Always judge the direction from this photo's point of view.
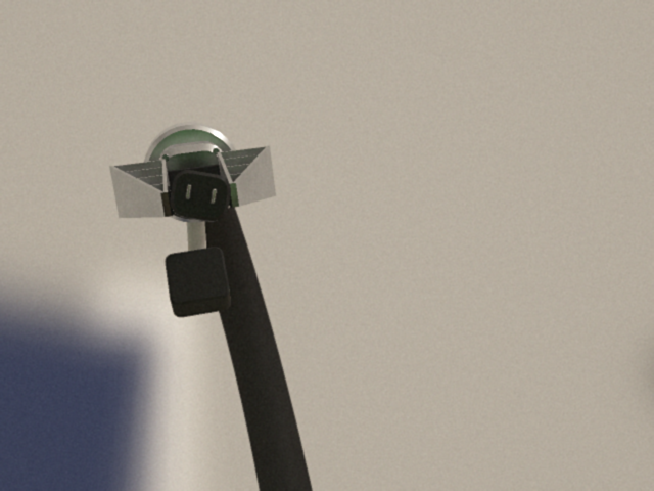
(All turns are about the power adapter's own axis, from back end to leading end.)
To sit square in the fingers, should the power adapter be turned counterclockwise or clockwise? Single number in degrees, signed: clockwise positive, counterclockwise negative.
-17.6
